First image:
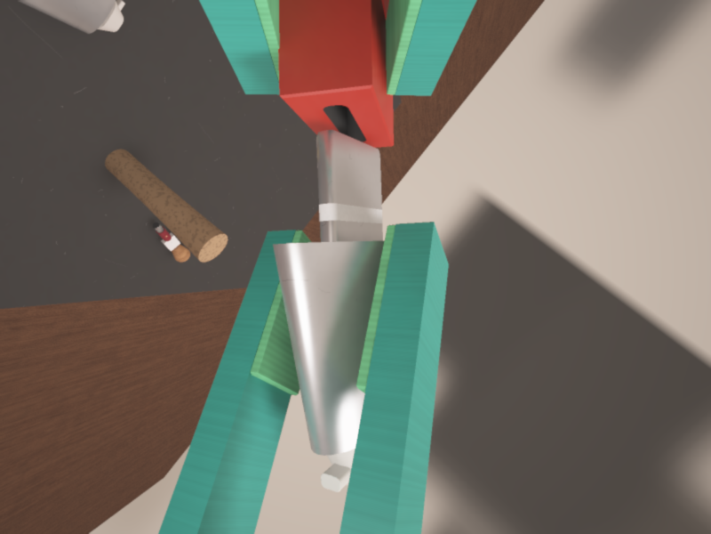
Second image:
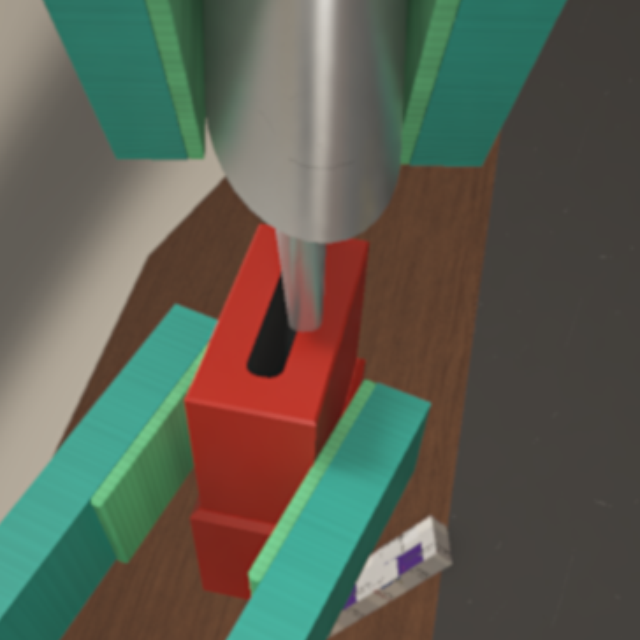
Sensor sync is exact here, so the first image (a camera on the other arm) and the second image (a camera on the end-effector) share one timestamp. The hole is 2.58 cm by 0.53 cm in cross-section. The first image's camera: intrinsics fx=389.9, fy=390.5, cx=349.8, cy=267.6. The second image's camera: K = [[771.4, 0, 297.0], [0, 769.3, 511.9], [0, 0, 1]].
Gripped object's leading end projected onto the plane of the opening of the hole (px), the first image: (350, 134)
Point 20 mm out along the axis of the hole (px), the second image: (285, 184)
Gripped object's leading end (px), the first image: (350, 142)
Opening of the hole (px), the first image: (347, 126)
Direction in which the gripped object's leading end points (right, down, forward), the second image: [-0.01, 0.58, 0.81]
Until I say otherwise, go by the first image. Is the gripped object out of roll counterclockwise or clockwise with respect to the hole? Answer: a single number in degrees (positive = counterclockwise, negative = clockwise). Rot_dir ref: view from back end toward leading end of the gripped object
+19
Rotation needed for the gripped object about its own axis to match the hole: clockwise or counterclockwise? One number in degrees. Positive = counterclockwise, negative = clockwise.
-19
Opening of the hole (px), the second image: (284, 312)
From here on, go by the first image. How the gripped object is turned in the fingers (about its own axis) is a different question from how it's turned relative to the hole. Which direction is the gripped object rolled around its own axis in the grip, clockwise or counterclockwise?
Counterclockwise
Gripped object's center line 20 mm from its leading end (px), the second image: (299, 140)
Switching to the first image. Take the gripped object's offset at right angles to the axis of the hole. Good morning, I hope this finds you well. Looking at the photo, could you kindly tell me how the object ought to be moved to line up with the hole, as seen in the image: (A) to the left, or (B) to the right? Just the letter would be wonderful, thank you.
A
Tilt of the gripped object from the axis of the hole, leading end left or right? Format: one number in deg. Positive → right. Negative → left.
-1
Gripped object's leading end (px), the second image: (297, 275)
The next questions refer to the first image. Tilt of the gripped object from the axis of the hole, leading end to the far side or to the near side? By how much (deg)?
Near side, 1 deg
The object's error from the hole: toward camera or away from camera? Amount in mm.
Away from camera, 6 mm.
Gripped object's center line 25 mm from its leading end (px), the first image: (354, 244)
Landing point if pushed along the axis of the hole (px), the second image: (297, 286)
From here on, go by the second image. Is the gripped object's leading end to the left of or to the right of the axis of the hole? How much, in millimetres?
Right, 2 mm
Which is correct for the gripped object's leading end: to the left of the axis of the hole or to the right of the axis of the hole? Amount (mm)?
Right, 2 mm
